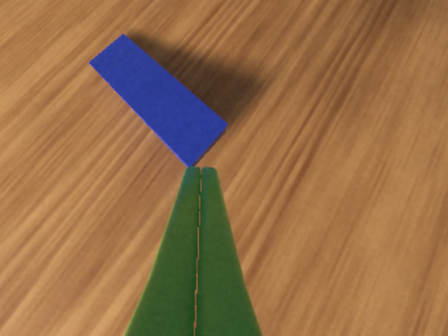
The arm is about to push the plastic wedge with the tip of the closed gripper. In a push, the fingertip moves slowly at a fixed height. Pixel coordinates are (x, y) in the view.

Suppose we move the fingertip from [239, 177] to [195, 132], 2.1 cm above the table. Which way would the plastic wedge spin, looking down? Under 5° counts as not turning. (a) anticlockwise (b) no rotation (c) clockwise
b
